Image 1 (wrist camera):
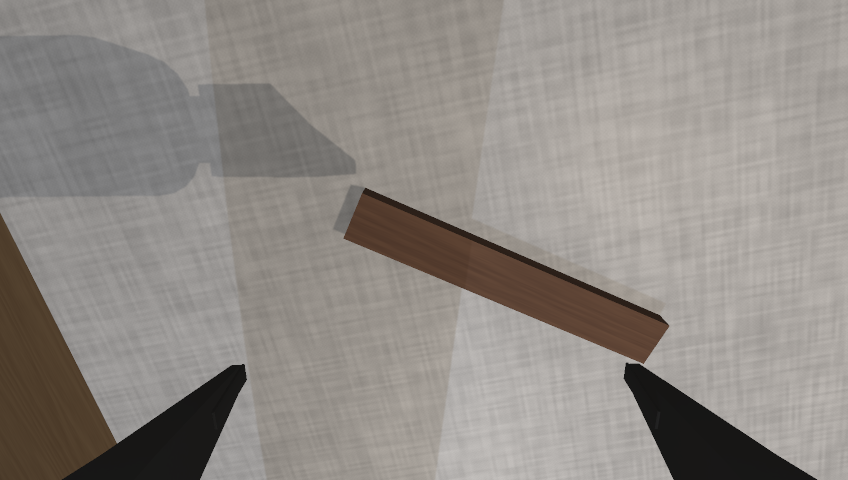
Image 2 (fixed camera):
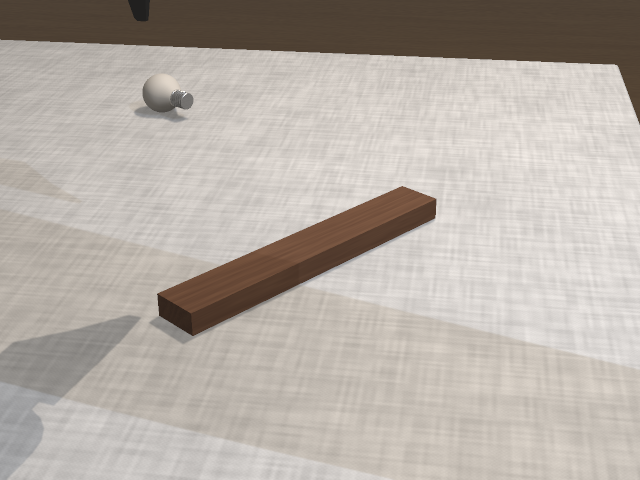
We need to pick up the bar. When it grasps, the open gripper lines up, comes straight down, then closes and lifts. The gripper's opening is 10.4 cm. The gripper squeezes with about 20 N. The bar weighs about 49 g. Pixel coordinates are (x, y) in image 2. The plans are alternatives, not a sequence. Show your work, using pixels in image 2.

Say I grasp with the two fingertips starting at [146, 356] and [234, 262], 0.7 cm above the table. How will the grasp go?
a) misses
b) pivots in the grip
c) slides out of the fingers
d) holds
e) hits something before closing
Way in: clear.
The fingers overlap it by 0.7 cm from their tips.
They meet a corner or a slope.
That's too steep for friction to hold.
Answer: c

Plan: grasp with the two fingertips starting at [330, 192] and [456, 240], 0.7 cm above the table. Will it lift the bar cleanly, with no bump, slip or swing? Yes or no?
Way in: clear.
The fingers overlap it by 0.7 cm from their tips.
Width at the pads: 2.8 cm
Once gripped, the pads press on it head-on.
Weight: about 49 g
Center of mass: [309, 252], 7.1 cm horizontally from the middle of where it's gripped
The pads can hold that.
Answer: Yes

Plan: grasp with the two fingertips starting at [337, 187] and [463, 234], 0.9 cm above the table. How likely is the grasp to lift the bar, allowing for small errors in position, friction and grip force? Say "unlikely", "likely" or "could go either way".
Way in: clear.
The fingers overlap it by 0.5 cm from their tips.
Width at the pads: 2.8 cm
Once gripped, the pads press on it head-on.
Weight: about 49 g
Center of mass: [309, 252], 7.7 cm horizontally from the middle of where it's gripped
The pads can hold that.
Answer: likely

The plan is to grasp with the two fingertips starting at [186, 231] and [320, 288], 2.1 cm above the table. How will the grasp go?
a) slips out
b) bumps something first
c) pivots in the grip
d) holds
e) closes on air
Way in: clear.
Between the pads: nothing. They close 0.7 cm short of it.
Answer: e

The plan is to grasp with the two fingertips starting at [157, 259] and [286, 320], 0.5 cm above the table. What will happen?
Way in: clear.
The fingers overlap it by 0.9 cm from their tips.
Width at the pads: 2.9 cm
Once gripped, the pads press on it about 5° from head-on.
Weight: about 49 g
Center of mass: [309, 252], 6.3 cm horizontally from the middle of where it's gripped
The pads can hold that.
Answer: It's held firmly, and lifts cleanly.

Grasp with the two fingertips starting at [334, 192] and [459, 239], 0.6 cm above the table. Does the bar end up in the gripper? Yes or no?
Way in: clear.
The fingers overlap it by 0.8 cm from their tips.
Width at the pads: 2.8 cm
Once gripped, the pads press on it head-on.
Weight: about 49 g
Center of mass: [309, 252], 7.6 cm horizontally from the middle of where it's gripped
The pads can hold that.
Answer: Yes

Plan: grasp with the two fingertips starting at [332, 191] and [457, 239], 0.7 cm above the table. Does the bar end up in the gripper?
Way in: clear.
The fingers overlap it by 0.7 cm from their tips.
Width at the pads: 2.8 cm
Once gripped, the pads press on it head-on.
Weight: about 49 g
Center of mass: [309, 252], 7.4 cm horizontally from the middle of where it's gripped
The pads can hold that.
Answer: Yes.

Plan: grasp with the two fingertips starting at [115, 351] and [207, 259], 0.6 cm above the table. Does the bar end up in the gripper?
Way in: clear.
The fingers overlap it by 0.8 cm from their tips.
They only catch its edge, so the first finger pushes it aside.
Answer: No
